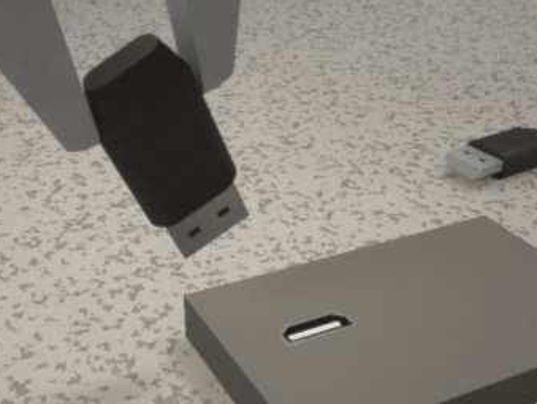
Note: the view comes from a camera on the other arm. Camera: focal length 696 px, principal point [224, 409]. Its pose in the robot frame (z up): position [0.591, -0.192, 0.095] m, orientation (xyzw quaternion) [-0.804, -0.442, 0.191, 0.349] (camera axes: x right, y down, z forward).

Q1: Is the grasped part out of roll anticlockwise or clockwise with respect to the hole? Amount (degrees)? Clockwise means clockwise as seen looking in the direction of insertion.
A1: 1° clockwise

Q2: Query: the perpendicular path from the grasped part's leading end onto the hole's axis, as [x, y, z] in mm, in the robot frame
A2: [14.8, 14.2, 0.0]

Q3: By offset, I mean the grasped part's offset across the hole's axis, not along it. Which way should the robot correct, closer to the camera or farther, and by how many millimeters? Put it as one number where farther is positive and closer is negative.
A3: -3 mm

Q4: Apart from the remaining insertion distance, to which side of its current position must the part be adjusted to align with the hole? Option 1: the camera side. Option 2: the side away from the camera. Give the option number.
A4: 1

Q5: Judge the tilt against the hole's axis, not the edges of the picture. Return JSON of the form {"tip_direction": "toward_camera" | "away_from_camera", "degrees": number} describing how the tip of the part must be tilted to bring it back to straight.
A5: {"tip_direction": "toward_camera", "degrees": 18}

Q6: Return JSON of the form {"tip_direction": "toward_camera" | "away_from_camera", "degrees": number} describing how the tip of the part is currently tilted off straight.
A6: {"tip_direction": "away_from_camera", "degrees": 18}

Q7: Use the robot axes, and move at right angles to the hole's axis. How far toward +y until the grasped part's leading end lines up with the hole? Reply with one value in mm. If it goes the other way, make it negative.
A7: 14

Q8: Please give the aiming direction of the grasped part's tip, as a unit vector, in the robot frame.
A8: [-0.03, 0.44, -0.90]

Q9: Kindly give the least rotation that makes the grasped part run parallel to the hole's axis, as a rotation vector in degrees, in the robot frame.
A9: [-26, -2, 0]

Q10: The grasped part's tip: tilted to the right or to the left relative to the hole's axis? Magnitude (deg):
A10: 20° right

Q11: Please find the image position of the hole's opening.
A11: [315, 327]

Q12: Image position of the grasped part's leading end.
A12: [212, 231]

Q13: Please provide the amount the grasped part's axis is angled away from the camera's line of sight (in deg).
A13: 49

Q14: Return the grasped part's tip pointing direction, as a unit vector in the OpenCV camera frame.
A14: [0.36, 0.48, 0.80]

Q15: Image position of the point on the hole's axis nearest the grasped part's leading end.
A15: [324, 245]

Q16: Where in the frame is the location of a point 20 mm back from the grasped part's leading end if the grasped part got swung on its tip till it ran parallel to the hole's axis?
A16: [211, 120]

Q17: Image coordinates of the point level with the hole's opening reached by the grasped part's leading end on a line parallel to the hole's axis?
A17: [213, 312]
